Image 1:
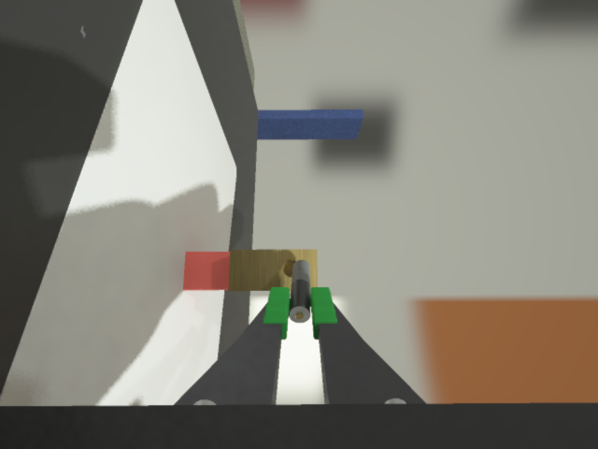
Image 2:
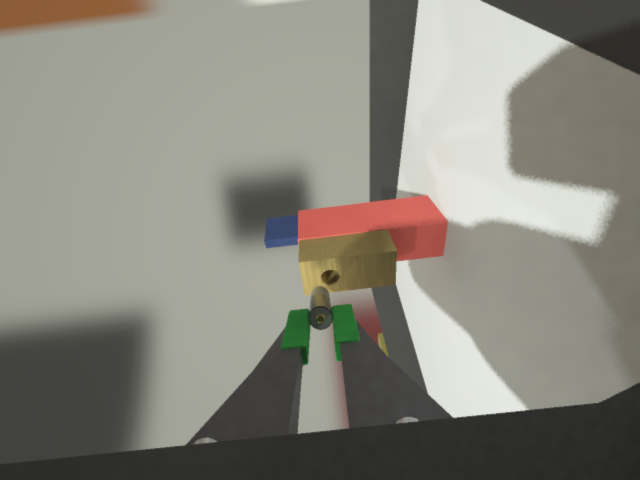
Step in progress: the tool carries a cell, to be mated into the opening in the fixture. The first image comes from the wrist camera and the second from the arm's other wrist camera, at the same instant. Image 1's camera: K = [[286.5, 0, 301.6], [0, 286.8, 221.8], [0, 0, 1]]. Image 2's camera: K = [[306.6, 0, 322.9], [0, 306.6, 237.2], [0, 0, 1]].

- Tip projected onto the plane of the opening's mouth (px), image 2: (319, 279)
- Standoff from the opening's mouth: 13 mm
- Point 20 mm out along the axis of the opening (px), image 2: (333, 301)
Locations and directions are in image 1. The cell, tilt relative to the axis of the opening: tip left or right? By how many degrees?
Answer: Right, 1 degree
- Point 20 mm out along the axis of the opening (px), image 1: (289, 267)
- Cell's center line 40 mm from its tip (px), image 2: (320, 315)
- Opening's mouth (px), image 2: (330, 277)
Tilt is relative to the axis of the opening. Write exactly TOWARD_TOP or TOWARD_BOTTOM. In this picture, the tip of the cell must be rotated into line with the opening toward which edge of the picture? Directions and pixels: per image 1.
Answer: TOWARD_BOTTOM
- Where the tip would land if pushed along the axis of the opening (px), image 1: (301, 267)
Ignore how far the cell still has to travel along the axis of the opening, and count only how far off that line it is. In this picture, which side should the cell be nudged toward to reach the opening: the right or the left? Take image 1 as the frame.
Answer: It should be nudged toward the left.
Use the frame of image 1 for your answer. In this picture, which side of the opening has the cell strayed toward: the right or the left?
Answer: It has strayed toward the right.
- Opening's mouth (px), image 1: (290, 268)
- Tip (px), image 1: (301, 267)
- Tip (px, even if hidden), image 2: (320, 295)
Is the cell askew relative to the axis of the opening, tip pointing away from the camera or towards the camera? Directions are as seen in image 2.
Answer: Away
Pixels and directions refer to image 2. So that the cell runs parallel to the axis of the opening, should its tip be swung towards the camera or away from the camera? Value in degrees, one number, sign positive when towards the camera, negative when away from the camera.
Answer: 31
